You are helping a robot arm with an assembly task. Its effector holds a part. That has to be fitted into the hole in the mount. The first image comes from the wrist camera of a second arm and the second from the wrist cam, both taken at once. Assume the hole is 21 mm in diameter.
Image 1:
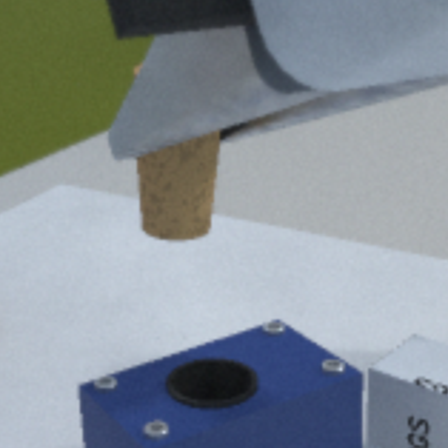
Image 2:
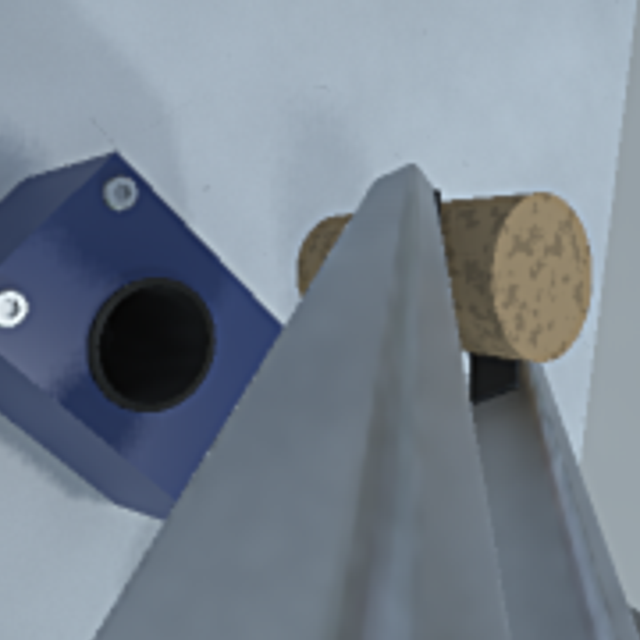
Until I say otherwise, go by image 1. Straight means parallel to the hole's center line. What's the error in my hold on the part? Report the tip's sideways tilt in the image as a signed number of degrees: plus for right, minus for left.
-3.9°
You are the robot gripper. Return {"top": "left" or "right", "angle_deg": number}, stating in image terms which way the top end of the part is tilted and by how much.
{"top": "right", "angle_deg": 3.9}
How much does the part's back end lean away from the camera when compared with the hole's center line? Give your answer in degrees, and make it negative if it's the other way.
0.8
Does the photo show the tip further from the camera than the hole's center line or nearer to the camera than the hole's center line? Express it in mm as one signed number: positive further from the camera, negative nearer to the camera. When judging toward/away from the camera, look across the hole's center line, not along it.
15.5
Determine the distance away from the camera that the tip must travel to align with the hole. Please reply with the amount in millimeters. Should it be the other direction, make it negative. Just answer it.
-15.5
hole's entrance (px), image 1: (212, 380)
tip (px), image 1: (176, 228)
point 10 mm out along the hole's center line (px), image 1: (210, 346)
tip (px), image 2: (340, 270)
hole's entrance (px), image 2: (156, 344)
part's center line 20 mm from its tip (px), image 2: (429, 272)
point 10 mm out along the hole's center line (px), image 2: (184, 345)
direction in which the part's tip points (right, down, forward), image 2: [-0.74, 0.06, 0.67]
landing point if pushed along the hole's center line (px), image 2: (219, 277)
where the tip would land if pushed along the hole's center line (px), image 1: (182, 352)
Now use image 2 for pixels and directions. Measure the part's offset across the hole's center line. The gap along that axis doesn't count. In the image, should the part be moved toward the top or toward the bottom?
Bottom
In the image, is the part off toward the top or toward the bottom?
Top
